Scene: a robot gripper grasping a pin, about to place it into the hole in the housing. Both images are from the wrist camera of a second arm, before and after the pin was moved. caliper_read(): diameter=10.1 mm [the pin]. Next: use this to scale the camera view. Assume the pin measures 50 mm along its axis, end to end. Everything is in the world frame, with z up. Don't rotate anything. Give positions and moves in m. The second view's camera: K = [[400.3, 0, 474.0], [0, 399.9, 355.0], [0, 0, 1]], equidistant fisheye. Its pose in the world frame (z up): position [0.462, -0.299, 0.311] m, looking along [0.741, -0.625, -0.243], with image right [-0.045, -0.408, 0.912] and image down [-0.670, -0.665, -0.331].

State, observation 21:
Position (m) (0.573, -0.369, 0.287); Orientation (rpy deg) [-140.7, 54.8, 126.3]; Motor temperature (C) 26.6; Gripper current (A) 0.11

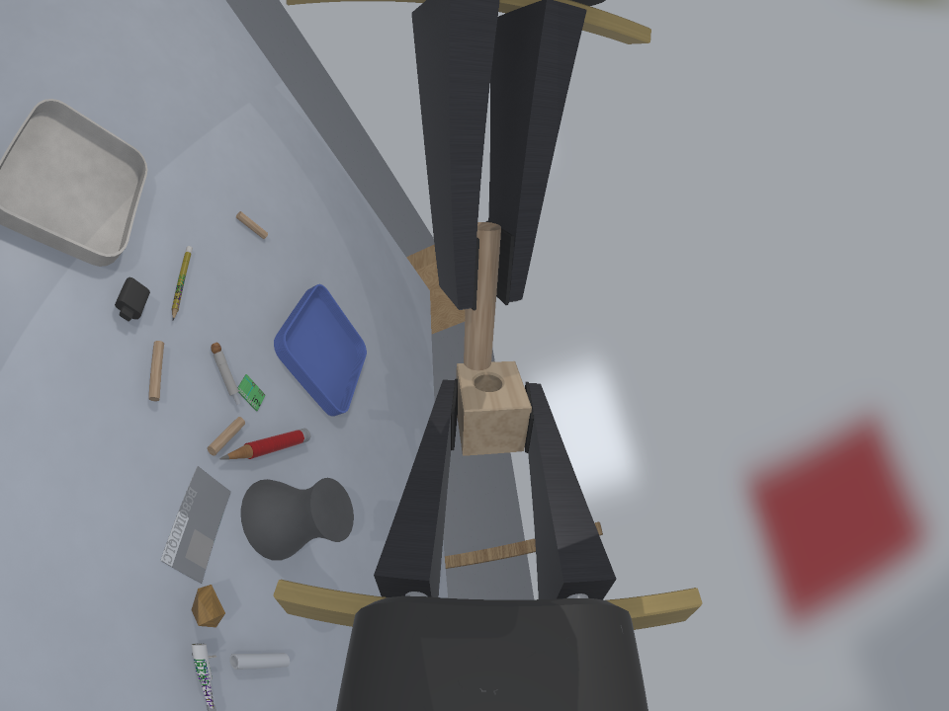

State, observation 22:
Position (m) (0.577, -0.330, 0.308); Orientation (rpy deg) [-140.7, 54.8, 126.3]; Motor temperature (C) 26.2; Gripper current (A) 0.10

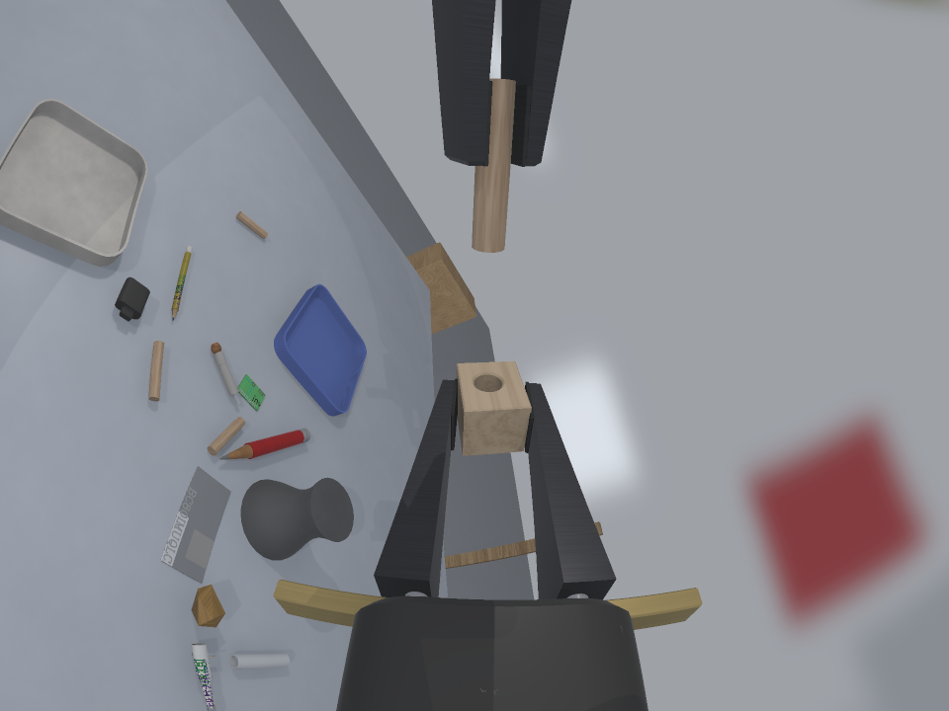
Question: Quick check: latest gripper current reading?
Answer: 0.10 A
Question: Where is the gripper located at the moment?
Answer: (0.577, -0.330, 0.308)
